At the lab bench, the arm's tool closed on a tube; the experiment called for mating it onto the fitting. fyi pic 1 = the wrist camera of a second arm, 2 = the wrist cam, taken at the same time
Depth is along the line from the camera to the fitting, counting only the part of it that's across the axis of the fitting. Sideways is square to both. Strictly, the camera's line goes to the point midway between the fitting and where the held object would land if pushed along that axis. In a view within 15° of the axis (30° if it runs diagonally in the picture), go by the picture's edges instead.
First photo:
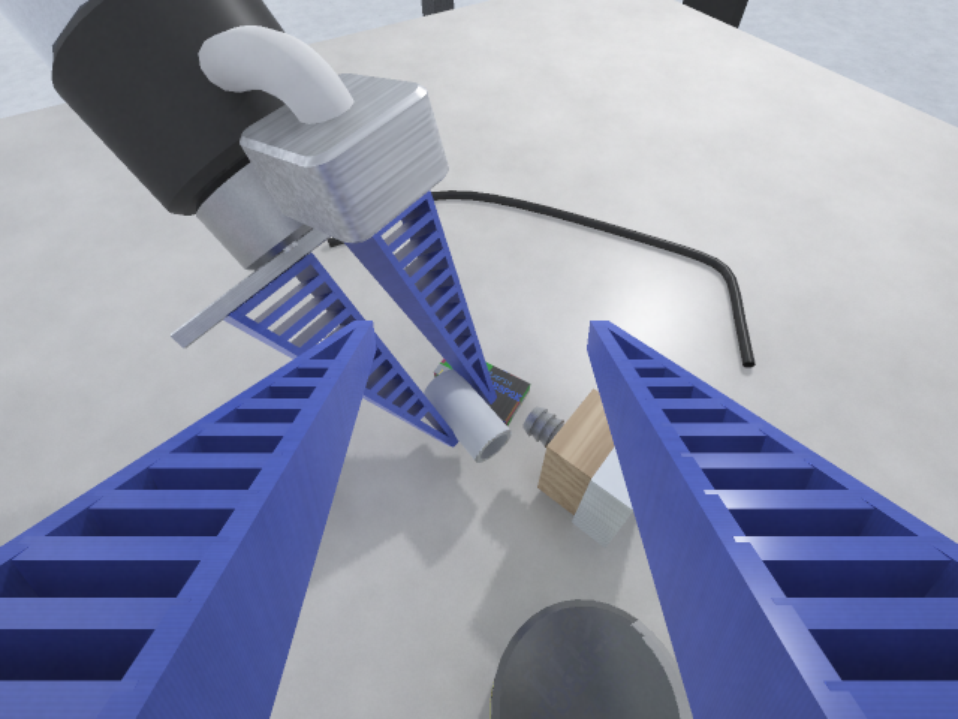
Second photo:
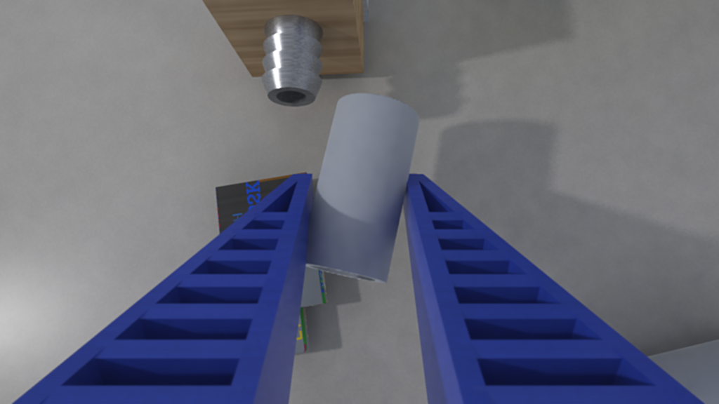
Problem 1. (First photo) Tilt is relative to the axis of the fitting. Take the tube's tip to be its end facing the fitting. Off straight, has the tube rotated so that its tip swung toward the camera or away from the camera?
Toward the camera
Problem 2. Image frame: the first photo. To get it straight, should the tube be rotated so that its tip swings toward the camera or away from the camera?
Away from the camera
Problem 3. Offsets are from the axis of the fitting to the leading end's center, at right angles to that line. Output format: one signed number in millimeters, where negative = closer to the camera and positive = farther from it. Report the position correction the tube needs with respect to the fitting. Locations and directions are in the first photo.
7
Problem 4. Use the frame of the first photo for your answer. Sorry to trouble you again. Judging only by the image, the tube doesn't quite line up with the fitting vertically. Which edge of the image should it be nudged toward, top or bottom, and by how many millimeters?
Top, 19 mm
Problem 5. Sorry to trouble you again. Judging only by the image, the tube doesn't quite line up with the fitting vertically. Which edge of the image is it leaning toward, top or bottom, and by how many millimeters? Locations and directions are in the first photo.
Bottom, 19 mm
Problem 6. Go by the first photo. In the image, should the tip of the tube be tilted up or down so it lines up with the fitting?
up
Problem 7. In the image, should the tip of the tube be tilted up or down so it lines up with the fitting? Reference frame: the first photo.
up
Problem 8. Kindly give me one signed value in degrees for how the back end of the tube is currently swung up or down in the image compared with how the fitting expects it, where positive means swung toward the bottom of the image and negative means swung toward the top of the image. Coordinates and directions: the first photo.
-12°
